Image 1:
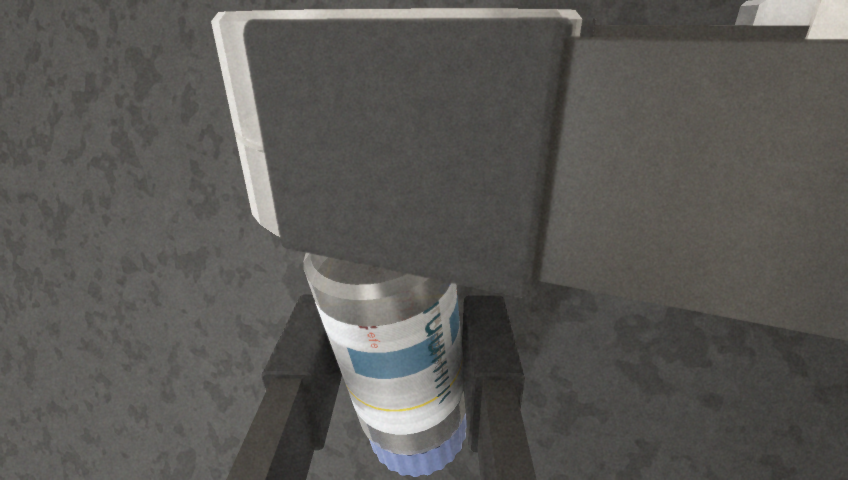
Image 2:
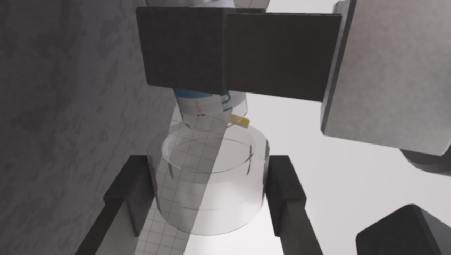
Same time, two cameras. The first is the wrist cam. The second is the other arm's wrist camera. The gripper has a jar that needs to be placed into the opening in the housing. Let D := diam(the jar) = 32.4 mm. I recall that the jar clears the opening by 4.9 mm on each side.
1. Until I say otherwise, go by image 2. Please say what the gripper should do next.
Tilt the jar's rear end 10° to the right and 2° away from the viewer, pivoting on its leading end. Shift the jar 3.8 mm to the left and 5.4 mm toward the viewer. Then push it straight in.
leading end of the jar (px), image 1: [375, 240]
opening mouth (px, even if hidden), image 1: [404, 184]
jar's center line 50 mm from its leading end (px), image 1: [408, 381]
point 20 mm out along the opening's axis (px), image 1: [407, 268]
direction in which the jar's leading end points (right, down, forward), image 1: [-0.12, -0.80, -0.58]
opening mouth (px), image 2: [209, 143]
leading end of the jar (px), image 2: [216, 116]
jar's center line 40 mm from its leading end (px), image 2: [196, 30]
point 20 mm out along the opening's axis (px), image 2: [207, 105]
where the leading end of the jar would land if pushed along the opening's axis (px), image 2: [216, 137]
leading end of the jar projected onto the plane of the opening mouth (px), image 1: [372, 186]
